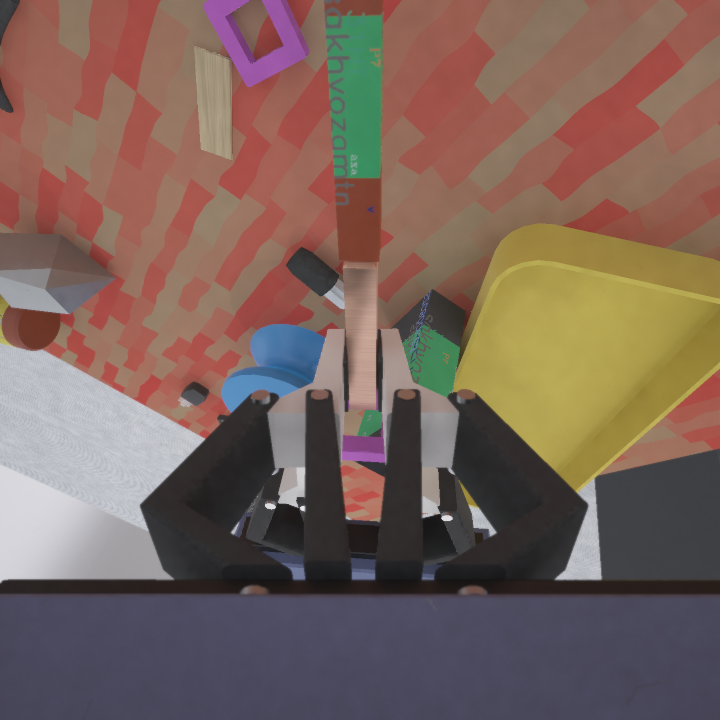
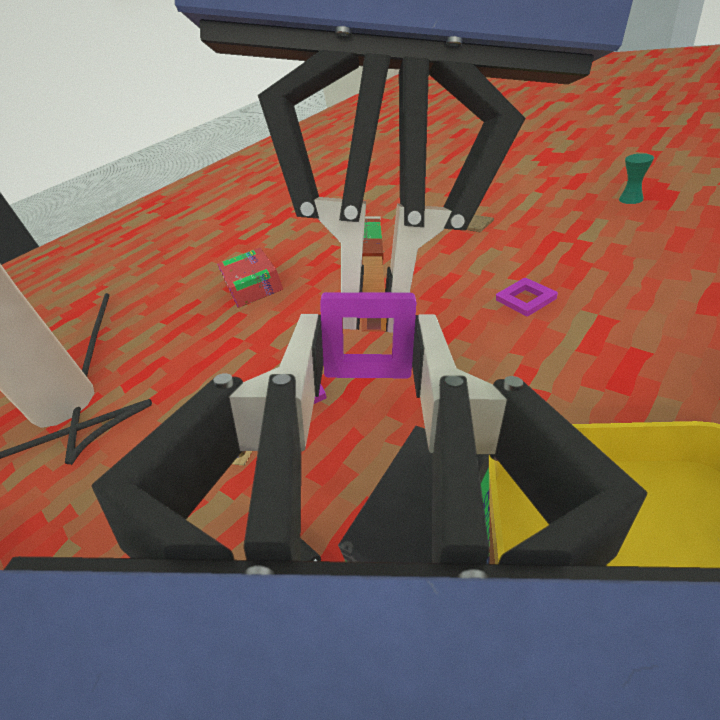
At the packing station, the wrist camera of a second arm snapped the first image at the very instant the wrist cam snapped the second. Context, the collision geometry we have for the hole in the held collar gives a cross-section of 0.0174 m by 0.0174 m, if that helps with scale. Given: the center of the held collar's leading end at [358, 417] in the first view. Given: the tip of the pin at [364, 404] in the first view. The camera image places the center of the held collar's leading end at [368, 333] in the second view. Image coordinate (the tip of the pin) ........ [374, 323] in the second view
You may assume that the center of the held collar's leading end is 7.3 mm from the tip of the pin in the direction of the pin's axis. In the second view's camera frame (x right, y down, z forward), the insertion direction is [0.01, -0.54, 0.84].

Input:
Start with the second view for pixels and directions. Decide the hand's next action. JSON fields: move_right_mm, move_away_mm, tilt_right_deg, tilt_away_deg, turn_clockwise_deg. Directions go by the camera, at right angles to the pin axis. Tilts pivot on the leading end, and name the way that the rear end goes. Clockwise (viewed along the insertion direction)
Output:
{"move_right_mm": 2.3, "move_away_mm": 0.0, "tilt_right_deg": 1, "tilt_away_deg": 0, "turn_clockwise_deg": 0}
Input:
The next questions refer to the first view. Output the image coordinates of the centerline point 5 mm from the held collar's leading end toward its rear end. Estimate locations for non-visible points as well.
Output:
[358, 426]
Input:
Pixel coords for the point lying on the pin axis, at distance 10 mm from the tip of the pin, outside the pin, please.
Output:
[364, 422]
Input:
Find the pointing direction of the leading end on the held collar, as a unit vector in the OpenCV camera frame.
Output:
[-0.01, -0.75, -0.66]
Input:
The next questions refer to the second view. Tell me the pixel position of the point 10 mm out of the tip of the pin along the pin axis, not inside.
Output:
[374, 336]
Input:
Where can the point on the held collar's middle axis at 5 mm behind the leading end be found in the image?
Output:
[367, 340]
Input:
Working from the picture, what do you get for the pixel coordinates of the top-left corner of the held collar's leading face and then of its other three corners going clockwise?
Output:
[321, 291], [415, 292], [410, 370], [325, 369]
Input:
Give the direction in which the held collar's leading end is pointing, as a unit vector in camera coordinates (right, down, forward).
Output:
[0.02, -0.54, 0.84]
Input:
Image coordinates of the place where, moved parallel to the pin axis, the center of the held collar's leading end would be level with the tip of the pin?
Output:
[367, 323]
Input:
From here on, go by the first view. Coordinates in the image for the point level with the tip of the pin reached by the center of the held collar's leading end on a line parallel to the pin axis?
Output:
[357, 403]
